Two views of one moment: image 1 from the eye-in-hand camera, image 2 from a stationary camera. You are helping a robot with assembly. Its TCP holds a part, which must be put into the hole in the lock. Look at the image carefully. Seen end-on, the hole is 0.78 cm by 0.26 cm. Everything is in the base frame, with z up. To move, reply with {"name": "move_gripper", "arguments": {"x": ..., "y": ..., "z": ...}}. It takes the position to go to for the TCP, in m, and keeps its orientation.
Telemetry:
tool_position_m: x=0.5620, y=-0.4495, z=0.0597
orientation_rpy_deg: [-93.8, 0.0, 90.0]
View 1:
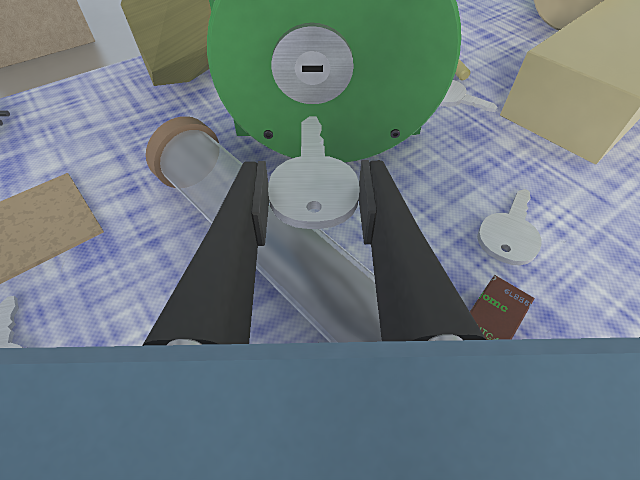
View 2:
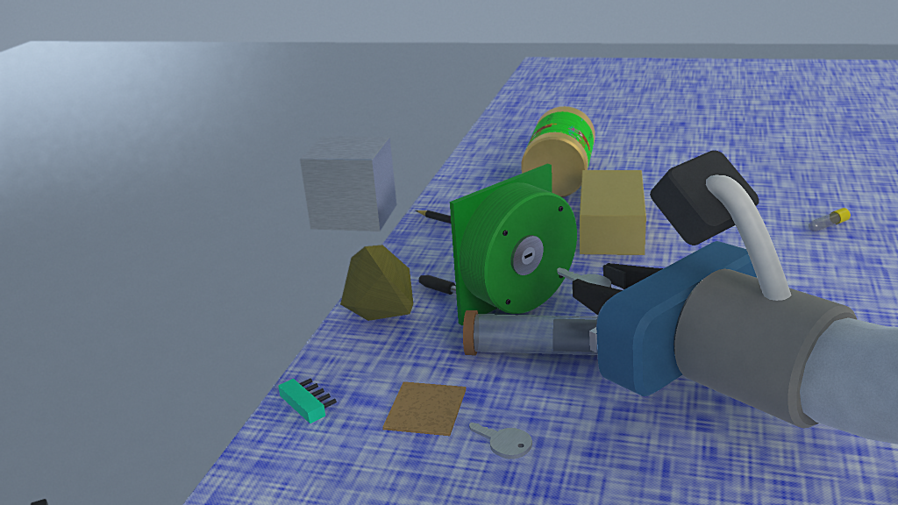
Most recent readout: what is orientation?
[-93.8, 0.0, 90.0]

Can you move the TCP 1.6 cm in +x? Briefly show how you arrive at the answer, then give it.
Now at x=0.5620, y=-0.4495, z=0.0597
Move by x=0.0160, y=0.0000, z=0.0000
x: 0.5620 + 0.0160 = 0.5780
y: -0.4495 + 0.0000 = -0.4495
z: 0.0597 + 0.0000 = 0.0597
So: {"name": "move_gripper", "arguments": {"x": 0.5780, "y": -0.4495, "z": 0.0597}}
